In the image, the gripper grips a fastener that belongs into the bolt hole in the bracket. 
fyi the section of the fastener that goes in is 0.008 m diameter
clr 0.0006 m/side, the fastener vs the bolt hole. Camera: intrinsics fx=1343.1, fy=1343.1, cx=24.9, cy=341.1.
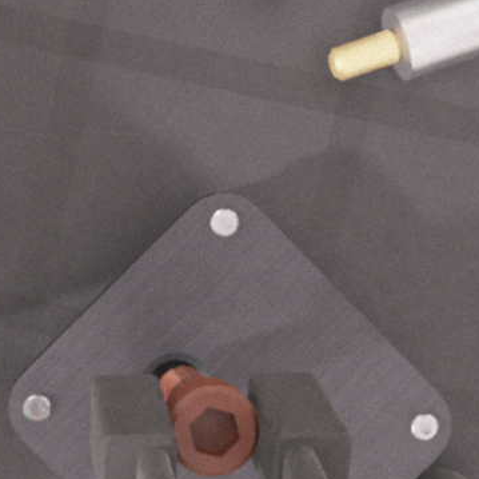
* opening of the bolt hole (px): (176, 389)
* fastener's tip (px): (182, 390)
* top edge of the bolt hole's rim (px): (177, 361)
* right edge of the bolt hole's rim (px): (204, 389)
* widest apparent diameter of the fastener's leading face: 49 px
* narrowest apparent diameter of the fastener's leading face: 48 px
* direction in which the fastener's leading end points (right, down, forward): [-0.01, -0.13, 0.99]
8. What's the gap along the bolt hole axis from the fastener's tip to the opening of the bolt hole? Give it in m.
Hard to tell from nearly end-on: about 0.000 to 0.019 m. A side view would help.
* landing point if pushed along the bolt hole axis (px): (176, 383)
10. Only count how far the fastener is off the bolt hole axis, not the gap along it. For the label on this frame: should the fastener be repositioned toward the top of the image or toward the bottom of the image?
Bottom
